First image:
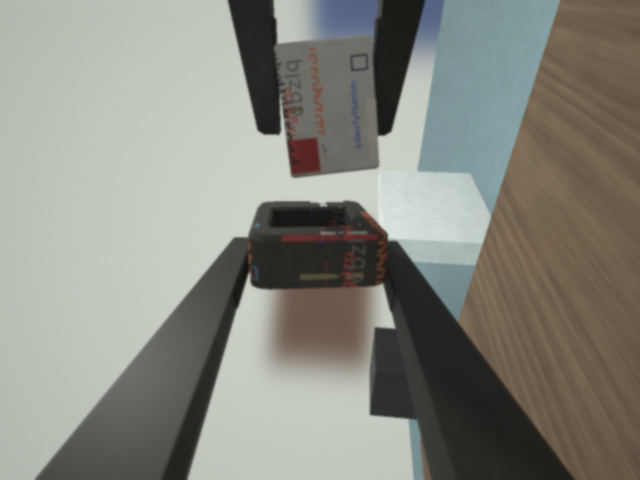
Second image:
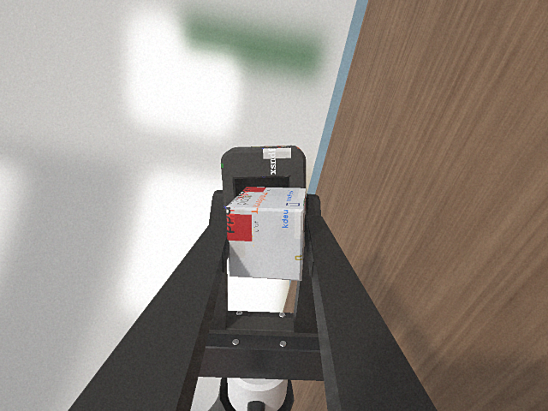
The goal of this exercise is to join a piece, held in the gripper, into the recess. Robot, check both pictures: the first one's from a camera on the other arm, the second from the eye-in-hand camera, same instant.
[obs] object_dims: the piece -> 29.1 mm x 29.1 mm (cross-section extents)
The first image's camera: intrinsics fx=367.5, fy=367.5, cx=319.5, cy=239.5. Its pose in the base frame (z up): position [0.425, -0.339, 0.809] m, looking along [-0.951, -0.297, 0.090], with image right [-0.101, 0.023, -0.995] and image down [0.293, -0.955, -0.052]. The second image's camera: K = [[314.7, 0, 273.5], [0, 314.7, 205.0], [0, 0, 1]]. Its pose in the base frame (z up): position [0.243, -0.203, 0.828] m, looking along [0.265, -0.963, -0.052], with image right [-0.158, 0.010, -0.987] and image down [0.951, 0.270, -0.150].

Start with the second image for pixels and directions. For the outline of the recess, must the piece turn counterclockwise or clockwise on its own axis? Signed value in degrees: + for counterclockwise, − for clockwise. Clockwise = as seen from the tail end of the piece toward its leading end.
+2
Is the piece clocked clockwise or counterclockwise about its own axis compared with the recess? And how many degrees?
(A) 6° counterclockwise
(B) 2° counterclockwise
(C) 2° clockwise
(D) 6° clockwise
C
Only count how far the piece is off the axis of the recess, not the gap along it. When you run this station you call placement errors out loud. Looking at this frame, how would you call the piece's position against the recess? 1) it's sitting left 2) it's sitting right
2
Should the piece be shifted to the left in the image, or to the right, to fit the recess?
It should be shifted to the left.
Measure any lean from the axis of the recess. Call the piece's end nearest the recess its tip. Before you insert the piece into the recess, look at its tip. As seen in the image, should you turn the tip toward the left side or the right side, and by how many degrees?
The left side, 7 degrees
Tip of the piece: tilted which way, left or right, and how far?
7° to the right
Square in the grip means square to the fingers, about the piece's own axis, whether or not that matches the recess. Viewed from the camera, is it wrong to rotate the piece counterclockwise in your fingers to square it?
Yes
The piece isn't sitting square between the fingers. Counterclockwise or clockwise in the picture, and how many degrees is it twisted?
Counterclockwise, 3°
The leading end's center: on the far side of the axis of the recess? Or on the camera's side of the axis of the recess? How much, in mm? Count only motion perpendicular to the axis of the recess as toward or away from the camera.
0.1 mm to the far side
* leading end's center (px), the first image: x=331, y=169
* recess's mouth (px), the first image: x=311, y=215
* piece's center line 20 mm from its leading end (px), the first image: x=326, y=111
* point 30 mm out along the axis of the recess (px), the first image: x=311, y=133
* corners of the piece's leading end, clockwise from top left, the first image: x=294, y=169, x=362, y=162, x=376, y=168, x=293, y=178
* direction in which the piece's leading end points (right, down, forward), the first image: [0.11, 0.95, 0.29]
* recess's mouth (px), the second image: x=263, y=205
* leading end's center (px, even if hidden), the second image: x=276, y=215
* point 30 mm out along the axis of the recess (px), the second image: x=260, y=222
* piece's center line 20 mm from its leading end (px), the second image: x=270, y=228
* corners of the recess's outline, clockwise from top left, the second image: x=234, y=179, x=289, y=177, x=290, y=229, x=237, y=231
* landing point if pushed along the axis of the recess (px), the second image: x=276, y=206
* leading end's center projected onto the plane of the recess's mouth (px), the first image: x=330, y=216
